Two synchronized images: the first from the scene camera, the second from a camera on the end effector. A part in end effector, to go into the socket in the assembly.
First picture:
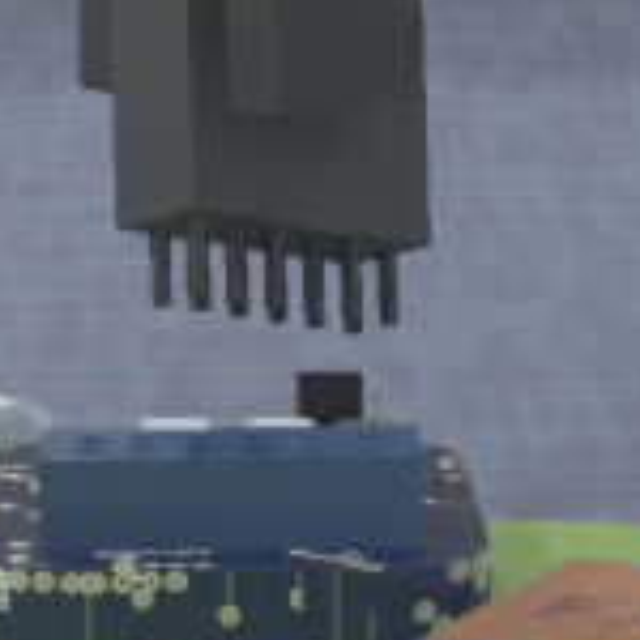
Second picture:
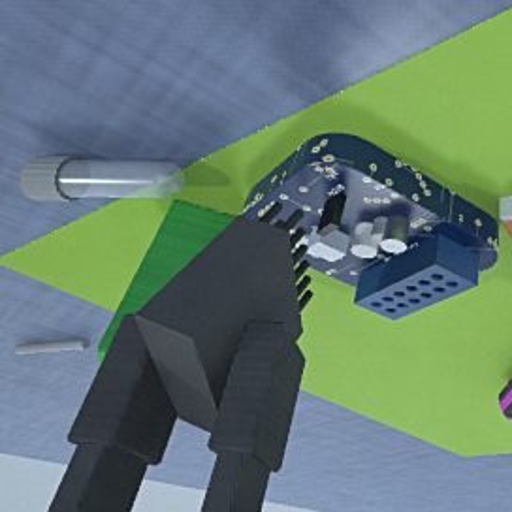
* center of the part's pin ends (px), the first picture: (276,314)
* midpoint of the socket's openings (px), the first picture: (229,442)
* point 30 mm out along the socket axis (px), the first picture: (228,118)
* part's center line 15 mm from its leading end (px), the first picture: (272,164)
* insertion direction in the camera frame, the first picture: [0.03, 0.97, 0.23]
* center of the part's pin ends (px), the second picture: (295,251)
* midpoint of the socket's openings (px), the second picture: (412,295)
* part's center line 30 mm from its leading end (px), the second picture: (196,368)
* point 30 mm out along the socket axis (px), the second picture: (396,418)
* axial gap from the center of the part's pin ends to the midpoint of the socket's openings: 5 mm
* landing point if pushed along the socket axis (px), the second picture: (301,230)
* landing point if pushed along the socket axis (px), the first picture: (276,368)
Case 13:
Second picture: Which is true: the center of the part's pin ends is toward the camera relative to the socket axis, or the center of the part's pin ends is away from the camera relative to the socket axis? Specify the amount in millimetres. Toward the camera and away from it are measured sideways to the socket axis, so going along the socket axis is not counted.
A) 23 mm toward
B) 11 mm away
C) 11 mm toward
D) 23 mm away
A
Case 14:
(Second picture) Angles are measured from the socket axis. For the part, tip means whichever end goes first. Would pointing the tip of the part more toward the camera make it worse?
No
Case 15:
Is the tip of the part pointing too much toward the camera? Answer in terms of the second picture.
No
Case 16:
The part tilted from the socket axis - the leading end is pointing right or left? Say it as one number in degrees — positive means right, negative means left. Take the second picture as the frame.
19
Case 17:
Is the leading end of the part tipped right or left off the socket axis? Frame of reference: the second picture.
right
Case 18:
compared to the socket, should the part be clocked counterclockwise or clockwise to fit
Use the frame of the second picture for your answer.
clockwise
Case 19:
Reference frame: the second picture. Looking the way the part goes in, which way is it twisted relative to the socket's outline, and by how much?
Counterclockwise, 41°
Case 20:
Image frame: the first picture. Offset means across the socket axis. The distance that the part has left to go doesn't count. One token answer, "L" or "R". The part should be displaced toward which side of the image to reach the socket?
L
